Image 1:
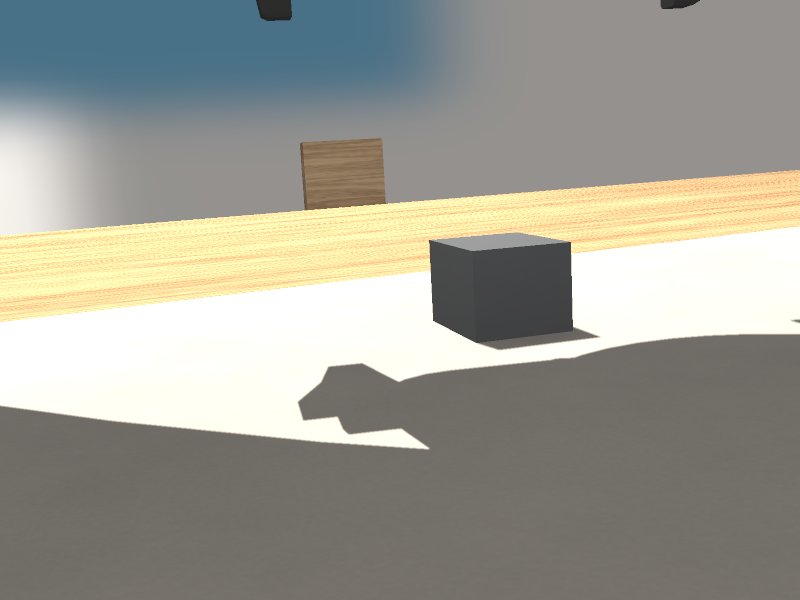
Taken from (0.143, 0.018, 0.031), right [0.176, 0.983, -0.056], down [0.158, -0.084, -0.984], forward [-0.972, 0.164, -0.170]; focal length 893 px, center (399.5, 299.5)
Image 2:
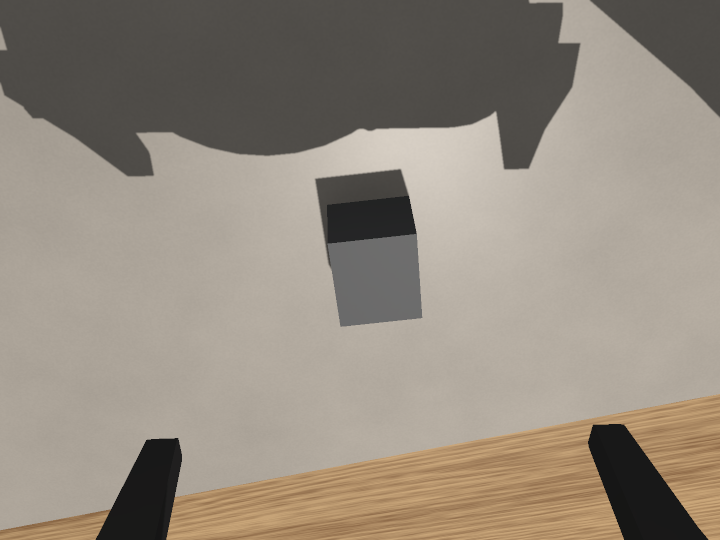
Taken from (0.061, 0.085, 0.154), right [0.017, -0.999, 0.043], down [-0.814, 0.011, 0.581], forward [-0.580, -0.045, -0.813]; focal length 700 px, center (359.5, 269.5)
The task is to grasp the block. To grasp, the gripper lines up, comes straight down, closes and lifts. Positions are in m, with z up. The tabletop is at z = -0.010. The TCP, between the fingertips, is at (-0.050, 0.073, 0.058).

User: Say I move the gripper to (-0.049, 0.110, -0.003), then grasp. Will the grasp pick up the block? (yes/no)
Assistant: no

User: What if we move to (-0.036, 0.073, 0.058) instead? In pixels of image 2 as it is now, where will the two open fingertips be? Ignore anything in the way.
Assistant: (170, 396) and (605, 383)

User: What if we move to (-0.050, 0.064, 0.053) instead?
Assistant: (228, 428) and (625, 415)
